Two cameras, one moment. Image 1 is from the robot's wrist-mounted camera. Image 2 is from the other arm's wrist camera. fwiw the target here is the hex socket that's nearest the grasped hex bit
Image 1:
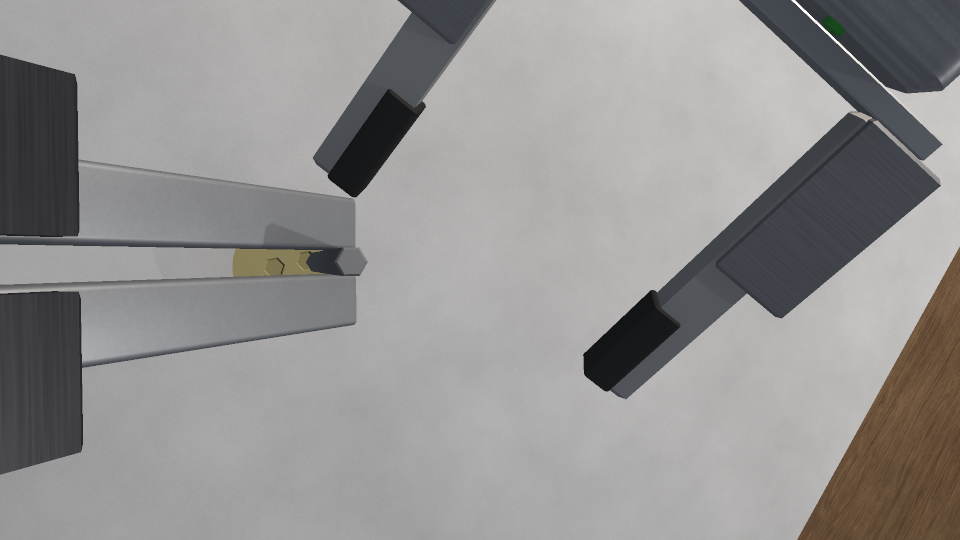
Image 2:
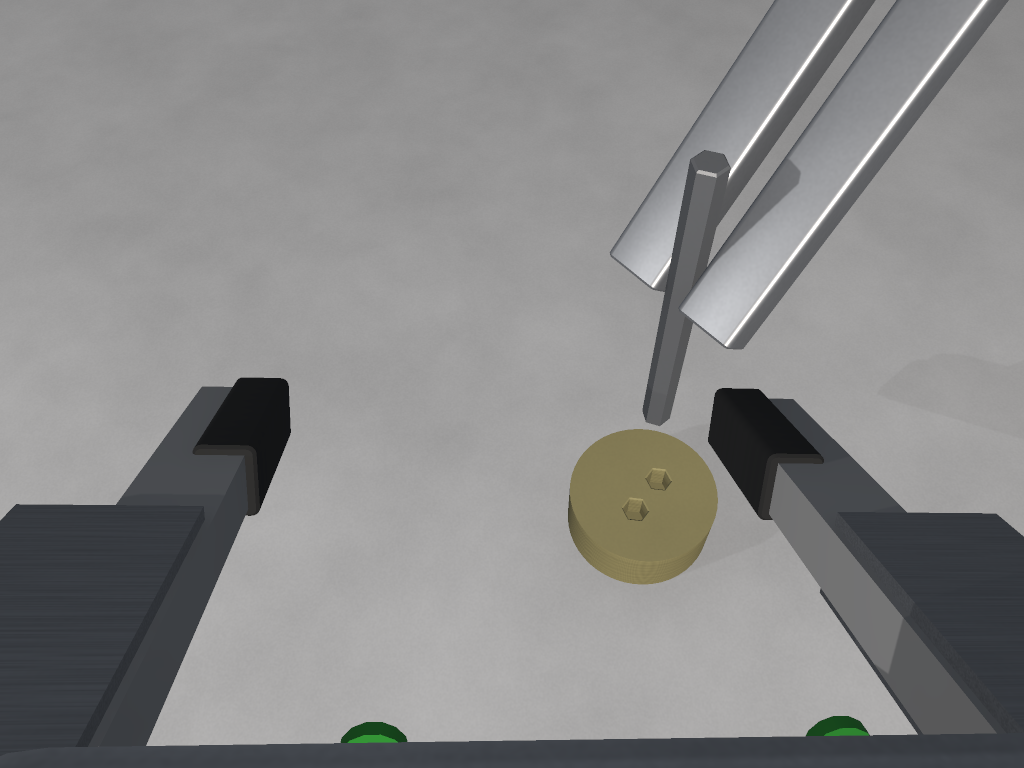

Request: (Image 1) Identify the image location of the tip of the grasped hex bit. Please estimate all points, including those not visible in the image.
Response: (316, 262)

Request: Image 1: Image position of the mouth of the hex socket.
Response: (306, 260)

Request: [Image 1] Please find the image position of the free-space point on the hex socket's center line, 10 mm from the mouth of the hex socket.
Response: (308, 260)

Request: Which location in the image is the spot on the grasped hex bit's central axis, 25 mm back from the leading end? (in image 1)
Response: (324, 261)

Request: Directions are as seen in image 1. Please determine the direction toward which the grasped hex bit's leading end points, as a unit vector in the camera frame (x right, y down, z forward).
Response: [-0.33, -0.01, 0.95]

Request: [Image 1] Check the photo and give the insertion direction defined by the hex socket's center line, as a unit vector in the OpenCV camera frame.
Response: [-0.32, -0.01, 0.95]

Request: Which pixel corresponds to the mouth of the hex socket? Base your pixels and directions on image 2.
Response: (635, 509)

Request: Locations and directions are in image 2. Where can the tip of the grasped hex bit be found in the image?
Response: (655, 415)

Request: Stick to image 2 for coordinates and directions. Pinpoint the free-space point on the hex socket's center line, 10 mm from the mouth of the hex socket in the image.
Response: (639, 493)

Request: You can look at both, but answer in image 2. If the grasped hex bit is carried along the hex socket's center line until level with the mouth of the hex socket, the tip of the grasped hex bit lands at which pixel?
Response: (635, 506)

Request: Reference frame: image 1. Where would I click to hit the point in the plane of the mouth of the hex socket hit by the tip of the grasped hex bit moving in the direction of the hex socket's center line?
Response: (305, 262)

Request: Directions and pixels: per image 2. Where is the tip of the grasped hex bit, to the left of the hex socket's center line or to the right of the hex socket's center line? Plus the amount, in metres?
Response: 0.0002 m left

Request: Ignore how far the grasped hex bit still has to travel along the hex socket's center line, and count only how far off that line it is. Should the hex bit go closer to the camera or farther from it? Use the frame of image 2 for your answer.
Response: Closer

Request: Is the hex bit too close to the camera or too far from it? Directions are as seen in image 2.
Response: Too far

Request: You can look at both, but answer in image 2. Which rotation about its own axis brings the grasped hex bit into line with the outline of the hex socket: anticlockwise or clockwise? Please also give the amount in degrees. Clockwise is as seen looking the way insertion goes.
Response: 12° anticlockwise

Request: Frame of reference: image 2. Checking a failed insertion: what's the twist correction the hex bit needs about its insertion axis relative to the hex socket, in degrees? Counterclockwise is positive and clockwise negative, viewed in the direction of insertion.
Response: 12°

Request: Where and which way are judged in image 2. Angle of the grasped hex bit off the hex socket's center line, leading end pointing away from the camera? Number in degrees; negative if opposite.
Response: 0
